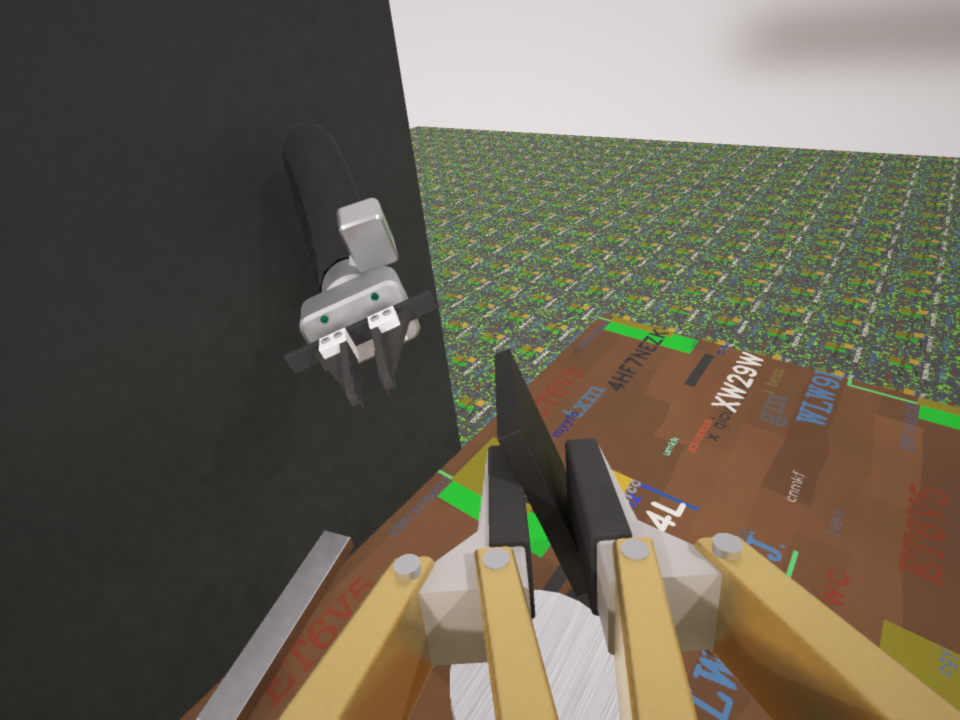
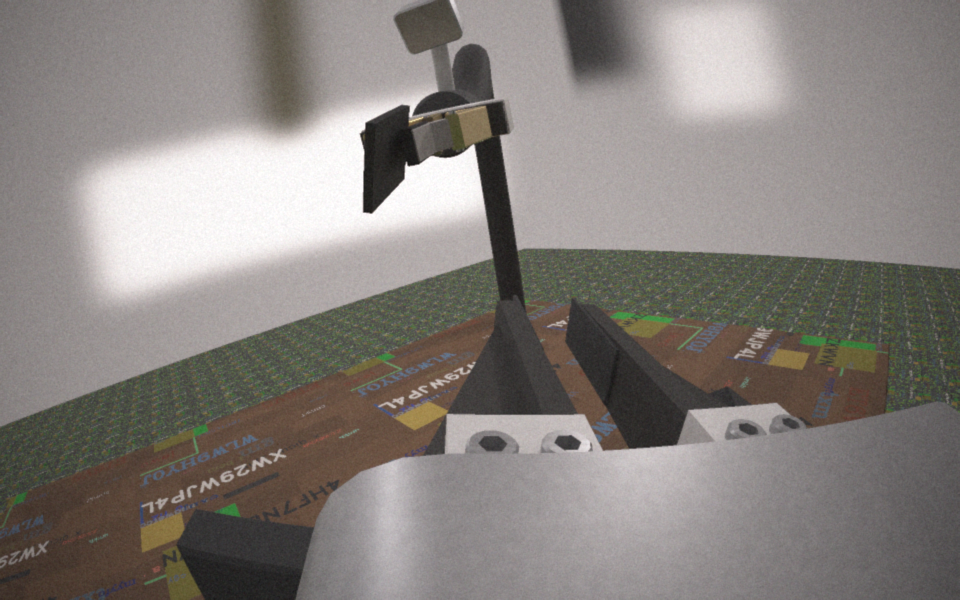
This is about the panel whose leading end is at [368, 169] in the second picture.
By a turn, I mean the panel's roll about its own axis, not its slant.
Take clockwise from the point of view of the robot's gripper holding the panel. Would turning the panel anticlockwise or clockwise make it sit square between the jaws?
Clockwise

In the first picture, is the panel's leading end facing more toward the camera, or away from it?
Away

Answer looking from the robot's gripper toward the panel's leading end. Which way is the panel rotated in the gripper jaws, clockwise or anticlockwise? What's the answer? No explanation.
Anticlockwise

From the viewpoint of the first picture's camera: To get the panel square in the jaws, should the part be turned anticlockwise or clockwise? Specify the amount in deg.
20 degrees clockwise
